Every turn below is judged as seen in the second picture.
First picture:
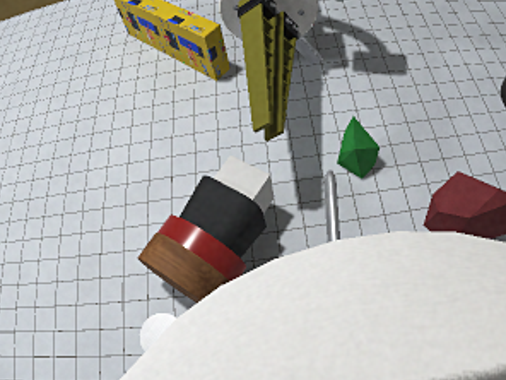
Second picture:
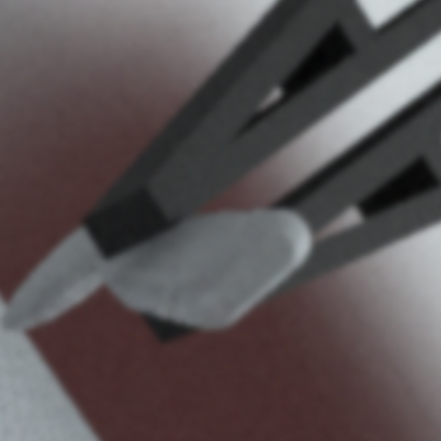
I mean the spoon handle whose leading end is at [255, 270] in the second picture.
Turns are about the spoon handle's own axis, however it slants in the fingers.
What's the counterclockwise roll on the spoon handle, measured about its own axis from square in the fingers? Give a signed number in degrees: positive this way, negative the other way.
7

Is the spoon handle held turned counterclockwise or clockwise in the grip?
Counterclockwise
